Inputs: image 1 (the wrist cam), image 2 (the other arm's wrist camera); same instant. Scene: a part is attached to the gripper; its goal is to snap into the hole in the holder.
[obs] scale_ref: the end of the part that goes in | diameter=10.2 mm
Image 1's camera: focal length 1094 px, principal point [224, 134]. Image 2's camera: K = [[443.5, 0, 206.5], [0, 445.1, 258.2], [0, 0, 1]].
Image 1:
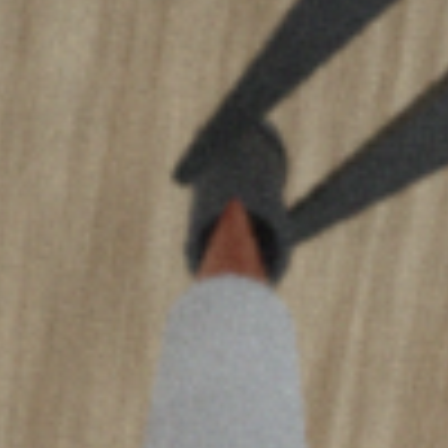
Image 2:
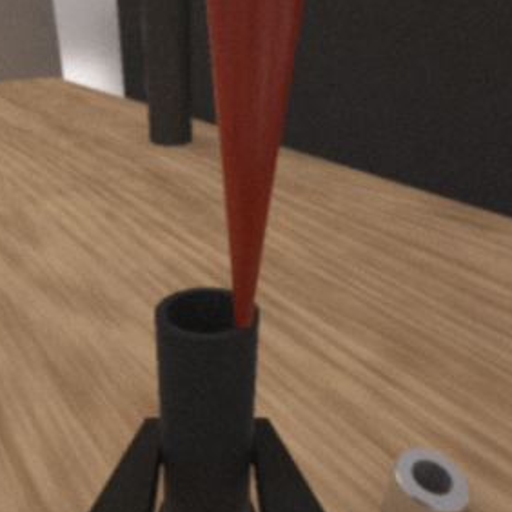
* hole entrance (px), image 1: [238, 250]
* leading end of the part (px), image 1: [234, 207]
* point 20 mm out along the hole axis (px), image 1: [238, 308]
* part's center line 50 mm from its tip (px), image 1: [227, 382]
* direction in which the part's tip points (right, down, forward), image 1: [0.02, -0.25, 0.97]
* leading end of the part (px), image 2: [243, 324]
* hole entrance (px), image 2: [206, 310]
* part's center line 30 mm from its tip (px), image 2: [251, 76]
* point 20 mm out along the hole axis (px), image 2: [206, 166]
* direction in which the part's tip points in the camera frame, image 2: [0.00, 0.93, 0.37]
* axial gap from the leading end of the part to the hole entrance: 0 mm
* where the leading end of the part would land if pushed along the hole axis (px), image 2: [243, 325]
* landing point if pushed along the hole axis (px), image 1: [234, 207]
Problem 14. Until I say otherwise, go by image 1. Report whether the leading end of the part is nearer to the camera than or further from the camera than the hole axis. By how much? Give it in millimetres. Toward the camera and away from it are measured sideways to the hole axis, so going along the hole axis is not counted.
nearer, 6 mm
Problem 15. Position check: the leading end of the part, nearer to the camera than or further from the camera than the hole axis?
nearer
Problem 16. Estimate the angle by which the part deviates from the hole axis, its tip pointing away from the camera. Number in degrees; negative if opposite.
-1
